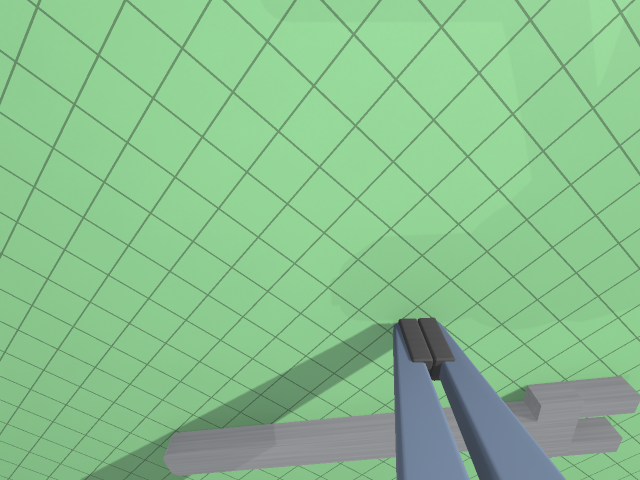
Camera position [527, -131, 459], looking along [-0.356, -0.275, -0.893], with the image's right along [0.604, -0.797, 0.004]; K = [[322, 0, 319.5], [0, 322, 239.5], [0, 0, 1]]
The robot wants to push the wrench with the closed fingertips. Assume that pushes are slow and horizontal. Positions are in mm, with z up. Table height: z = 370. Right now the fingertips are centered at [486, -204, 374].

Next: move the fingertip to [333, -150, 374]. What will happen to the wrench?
It slides along with almost no turn.

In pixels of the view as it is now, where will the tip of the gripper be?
[100, 474]

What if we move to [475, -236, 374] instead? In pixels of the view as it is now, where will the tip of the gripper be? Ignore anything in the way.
[454, 383]

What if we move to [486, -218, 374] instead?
[442, 345]
